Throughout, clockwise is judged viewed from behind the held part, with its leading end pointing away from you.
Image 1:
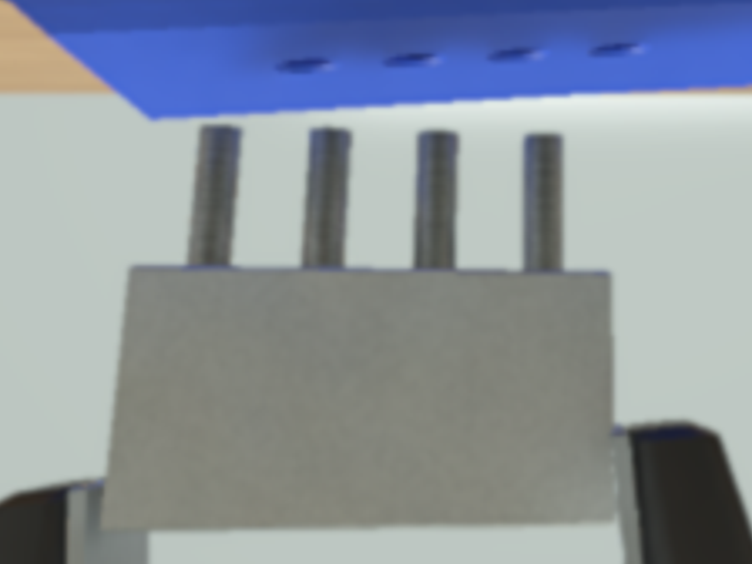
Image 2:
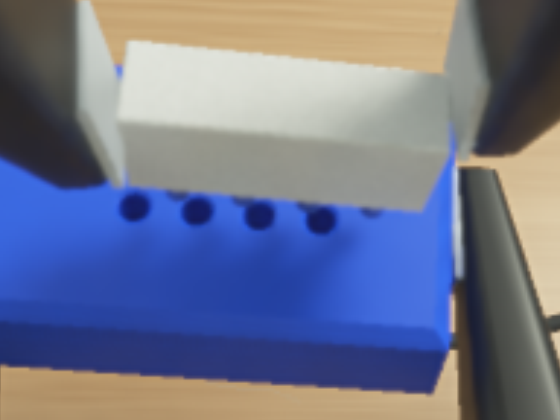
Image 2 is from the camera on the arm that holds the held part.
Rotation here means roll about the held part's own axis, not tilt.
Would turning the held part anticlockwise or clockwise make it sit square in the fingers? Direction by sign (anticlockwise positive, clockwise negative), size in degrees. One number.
8
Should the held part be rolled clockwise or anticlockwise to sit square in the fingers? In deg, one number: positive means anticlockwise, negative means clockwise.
8
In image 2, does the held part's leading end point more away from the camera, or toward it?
away
